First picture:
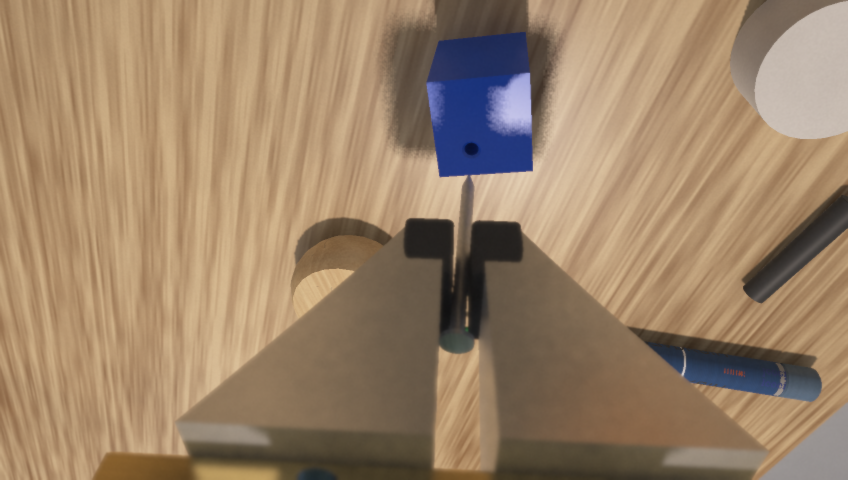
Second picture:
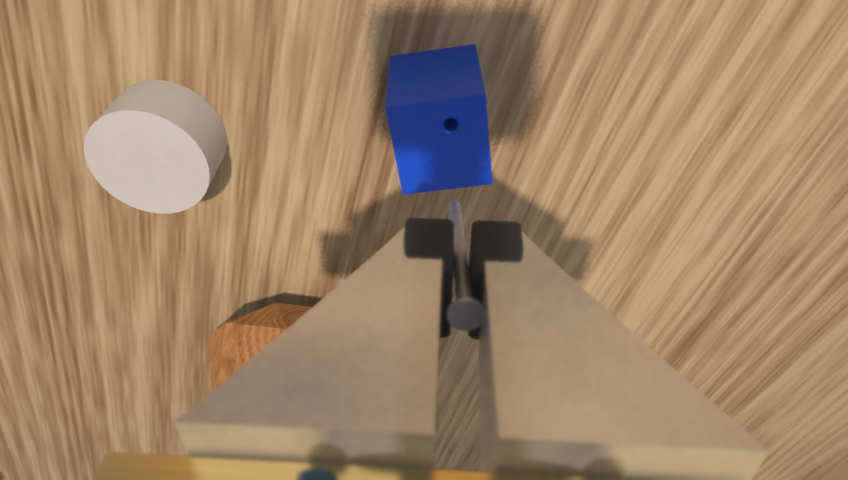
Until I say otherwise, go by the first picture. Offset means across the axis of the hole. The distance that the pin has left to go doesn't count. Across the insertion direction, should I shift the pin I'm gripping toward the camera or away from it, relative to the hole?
I should shift it away from the camera.
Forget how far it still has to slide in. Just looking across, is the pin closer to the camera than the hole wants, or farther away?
closer
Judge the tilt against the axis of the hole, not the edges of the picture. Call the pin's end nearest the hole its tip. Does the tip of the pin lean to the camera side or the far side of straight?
It leans to the camera side, by 10°.
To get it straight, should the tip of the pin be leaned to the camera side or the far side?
Lean it 10° to the far side.
